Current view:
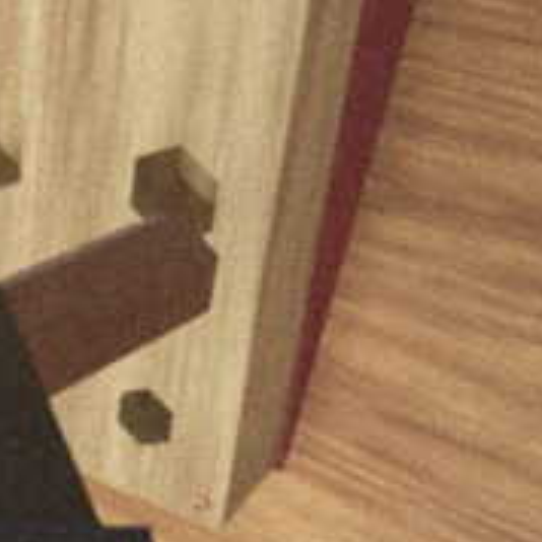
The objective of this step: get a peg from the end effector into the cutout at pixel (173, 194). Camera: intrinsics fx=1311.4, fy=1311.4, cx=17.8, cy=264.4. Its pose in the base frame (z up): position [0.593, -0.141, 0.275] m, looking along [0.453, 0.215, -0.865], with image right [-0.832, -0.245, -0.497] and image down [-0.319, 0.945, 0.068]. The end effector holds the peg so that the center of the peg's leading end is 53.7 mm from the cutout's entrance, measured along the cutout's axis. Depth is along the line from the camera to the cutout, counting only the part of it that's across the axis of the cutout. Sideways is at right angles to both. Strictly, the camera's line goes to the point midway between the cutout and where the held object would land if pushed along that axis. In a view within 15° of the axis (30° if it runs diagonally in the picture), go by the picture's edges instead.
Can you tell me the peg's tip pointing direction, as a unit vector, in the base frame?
[-0.11, -0.25, -0.96]

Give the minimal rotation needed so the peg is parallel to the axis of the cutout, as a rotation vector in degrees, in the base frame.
[-3, -7, 2]

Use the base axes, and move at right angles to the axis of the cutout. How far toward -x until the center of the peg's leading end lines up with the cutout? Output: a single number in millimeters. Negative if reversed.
-24.9

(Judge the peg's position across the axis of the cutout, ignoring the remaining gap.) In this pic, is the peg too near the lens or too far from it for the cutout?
Too near

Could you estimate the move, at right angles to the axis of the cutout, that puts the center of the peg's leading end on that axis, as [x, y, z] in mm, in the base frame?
[24.9, 12.6, -3.6]

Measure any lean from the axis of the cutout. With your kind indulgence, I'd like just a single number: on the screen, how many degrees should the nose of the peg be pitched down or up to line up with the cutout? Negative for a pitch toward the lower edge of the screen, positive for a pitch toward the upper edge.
+7°

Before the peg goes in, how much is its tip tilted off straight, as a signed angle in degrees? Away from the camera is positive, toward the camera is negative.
-3°

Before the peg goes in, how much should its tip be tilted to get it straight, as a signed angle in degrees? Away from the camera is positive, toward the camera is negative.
+3°
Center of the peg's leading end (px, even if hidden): (172, 265)
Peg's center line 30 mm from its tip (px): (62, 318)
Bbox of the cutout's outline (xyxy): [130, 145, 218, 242]
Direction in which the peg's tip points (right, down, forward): [0.63, -0.26, 0.73]
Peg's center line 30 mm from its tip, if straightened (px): (81, 335)
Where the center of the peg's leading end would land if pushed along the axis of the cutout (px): (295, 171)
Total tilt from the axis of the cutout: 8 deg
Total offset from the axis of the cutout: 28.2 mm
